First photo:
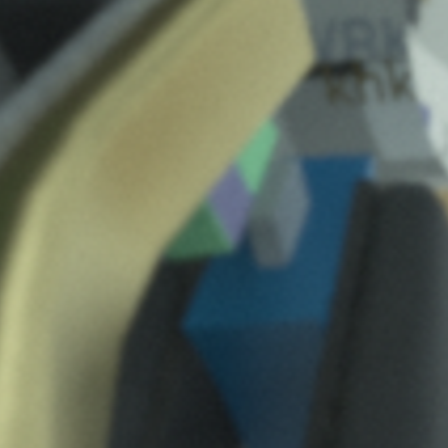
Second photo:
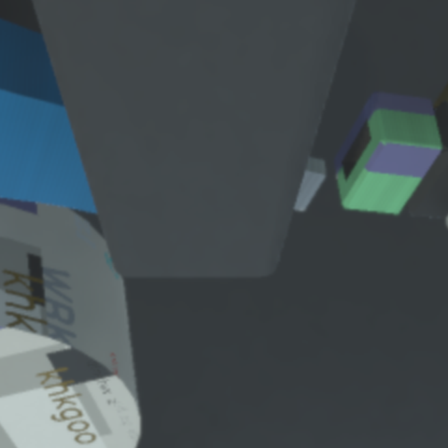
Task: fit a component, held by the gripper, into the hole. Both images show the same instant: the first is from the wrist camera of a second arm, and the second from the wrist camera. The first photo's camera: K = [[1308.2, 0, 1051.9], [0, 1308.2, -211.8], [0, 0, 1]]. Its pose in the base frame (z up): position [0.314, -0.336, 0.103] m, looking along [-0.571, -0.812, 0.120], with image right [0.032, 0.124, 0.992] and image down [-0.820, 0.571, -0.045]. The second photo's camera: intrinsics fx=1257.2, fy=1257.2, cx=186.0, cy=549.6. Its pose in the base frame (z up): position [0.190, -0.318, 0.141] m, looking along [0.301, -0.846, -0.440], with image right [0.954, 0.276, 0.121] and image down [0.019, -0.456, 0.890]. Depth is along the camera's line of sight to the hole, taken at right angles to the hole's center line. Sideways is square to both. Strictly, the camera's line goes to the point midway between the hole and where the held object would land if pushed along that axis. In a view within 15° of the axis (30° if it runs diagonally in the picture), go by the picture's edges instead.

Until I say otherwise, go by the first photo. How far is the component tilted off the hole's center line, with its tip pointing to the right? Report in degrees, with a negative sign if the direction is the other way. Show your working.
Tip at [272, 186]
10 mm back along its center line: [296, 278]
If it were straight, that would be at [314, 273]
The difference has a component of 18.3 px to the left
At about 16.25 px/mm, that's 18.3 / 16.25 = 1.1 mm
Its rear end leans asin(1.1 / 10) = 6° that way, so its tip points to the right
Final answer: +6
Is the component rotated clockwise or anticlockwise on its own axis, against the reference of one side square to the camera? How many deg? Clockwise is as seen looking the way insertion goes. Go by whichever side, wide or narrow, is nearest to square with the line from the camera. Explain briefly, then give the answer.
Across its tip, its midline runs from [258, 187] to [286, 185]
Square to the camera, that would run from [257, 191] to [286, 181]
So it's rolled about 24° anticlockwise
Final answer: 24° anticlockwise
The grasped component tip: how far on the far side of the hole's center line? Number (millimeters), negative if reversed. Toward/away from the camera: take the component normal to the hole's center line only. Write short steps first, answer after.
The first photo: tip at [272, 186], hole at [208, 198]
The second photo: tip at [314, 186], hole at [356, 150]
Let g be the gap along the axis, d the offset away from the first photo's camera, and s the offset to the right in the first photo
s ≈ 3.5 mm
In the first photo it looks 1.3 mm out along the axis: 0.73 g - 0.69 d + 0.02 s = 1.3
In the second photo it looks 3.4 mm out along the axis: 0.92 g + 0.4 d - 0.08 s = 3.4
Solving: g = 3.3 mm, d = 1.7 mm
Final answer: +1.7
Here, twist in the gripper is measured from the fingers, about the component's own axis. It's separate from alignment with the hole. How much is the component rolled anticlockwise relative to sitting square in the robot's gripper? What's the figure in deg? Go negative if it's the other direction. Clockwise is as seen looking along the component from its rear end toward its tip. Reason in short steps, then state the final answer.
Across its tip, its midline runs from [258, 187] to [286, 185]
Square in the fingers, that would run from [258, 187] to [286, 185]
So it's rolled about 0°
Final answer: 0
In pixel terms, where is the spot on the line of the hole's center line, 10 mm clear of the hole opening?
[257, 288]
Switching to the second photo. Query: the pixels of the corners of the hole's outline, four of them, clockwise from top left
[367, 117], [371, 139], [345, 182], [341, 161]
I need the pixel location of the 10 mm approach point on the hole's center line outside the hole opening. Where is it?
[258, 138]
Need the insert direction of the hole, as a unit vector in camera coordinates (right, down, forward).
[0.95, 0.02, 0.30]
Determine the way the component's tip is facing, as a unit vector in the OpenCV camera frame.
[0.95, 0.13, 0.29]
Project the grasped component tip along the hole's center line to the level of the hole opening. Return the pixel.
[346, 190]
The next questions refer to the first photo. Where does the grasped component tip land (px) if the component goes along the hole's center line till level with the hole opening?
[256, 155]
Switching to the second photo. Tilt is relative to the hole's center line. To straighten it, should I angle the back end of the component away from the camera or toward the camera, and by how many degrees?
Toward the camera, 3 degrees
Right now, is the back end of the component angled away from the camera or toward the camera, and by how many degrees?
Away from the camera, 3 degrees
